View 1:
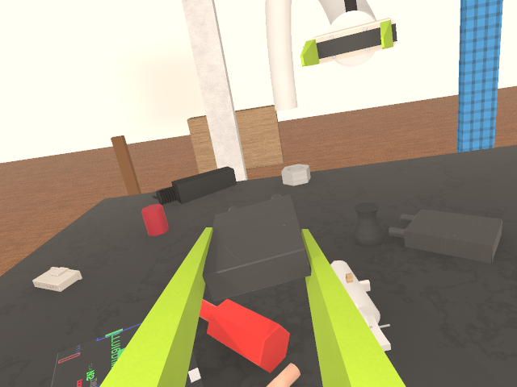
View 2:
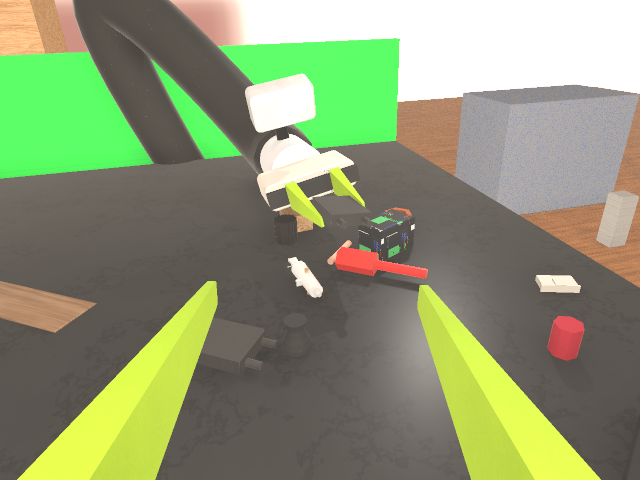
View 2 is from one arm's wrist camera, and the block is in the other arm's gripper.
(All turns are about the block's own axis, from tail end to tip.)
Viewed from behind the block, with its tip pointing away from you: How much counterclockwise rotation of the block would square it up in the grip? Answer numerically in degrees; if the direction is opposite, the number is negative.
-18
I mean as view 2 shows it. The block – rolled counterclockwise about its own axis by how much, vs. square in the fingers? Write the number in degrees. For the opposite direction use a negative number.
-18
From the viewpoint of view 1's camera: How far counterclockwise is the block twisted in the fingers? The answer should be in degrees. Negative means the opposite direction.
+18
